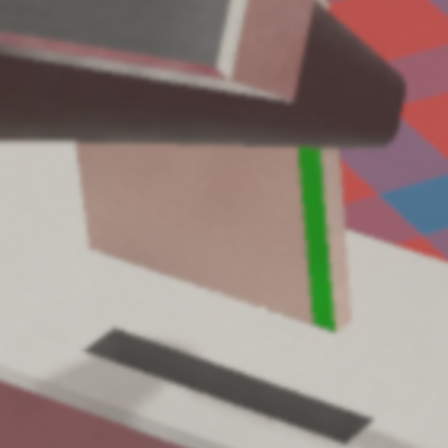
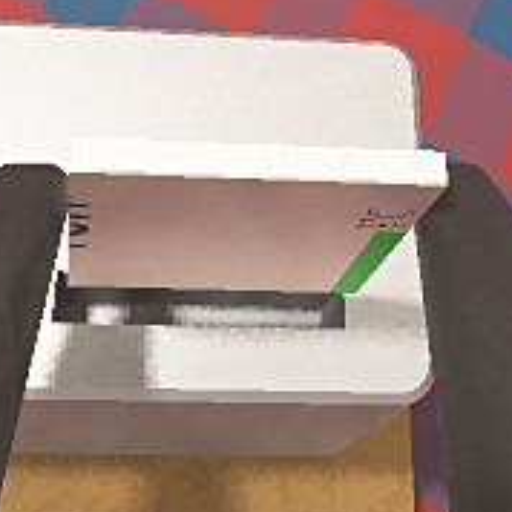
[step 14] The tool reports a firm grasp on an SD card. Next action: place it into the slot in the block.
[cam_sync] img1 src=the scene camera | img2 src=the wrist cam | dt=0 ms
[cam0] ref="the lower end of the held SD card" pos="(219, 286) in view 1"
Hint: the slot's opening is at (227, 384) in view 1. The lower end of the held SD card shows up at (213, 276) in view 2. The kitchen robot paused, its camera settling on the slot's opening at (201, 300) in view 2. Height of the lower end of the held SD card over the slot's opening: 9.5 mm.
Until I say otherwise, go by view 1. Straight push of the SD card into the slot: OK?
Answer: Yes. It's lined up and straight, so push it straight in.
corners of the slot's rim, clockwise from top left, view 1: (81, 351), (114, 326), (376, 419), (345, 445)
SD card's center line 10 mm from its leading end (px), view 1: (207, 178)
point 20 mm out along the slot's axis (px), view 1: (205, 173)
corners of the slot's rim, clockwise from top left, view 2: (56, 270), (343, 278), (345, 329), (50, 323)
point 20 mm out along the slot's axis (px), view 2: (224, 245)
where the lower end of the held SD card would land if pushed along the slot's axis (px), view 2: (203, 300)
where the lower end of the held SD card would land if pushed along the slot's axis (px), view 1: (229, 385)
